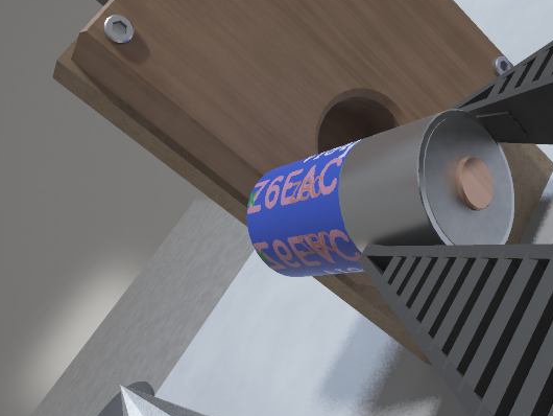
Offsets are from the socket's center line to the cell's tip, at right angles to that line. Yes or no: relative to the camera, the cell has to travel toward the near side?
No
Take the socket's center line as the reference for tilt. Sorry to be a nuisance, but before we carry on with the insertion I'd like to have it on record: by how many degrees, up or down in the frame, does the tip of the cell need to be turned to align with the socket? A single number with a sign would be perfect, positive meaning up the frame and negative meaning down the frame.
+3°
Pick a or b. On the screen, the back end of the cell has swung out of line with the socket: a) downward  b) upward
b
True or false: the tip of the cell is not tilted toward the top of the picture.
True
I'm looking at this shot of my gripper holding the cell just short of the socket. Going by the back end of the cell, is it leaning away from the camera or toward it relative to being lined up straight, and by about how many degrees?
Away from the camera, 12°
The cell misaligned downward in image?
Yes
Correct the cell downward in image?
No
